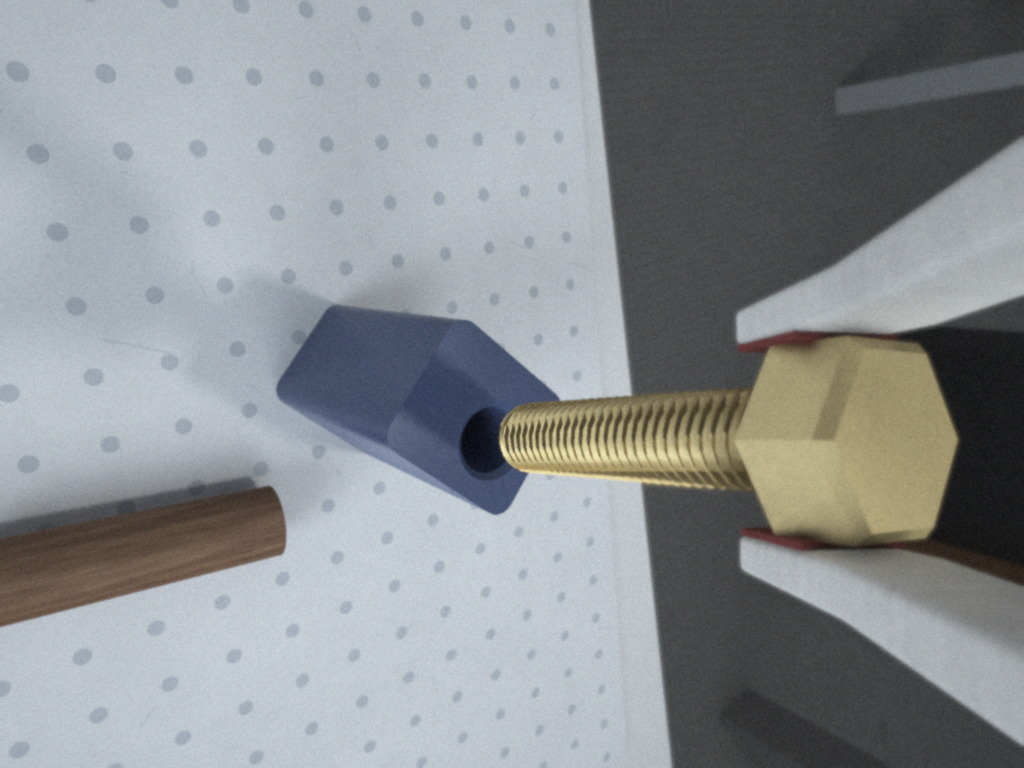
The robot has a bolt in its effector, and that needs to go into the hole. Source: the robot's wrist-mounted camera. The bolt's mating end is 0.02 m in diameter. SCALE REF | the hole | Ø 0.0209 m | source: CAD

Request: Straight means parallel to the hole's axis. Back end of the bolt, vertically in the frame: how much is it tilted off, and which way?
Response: 8°, up
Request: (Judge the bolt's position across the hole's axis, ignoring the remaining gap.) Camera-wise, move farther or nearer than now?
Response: Farther
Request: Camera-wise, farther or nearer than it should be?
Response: Nearer
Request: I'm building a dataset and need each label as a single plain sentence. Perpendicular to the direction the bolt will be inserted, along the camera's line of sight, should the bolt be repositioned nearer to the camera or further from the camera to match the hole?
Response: It should be repositioned further from the camera.
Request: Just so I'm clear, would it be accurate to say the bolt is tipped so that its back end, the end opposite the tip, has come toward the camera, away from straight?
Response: Yes
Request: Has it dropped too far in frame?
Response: No
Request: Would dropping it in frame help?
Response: Yes
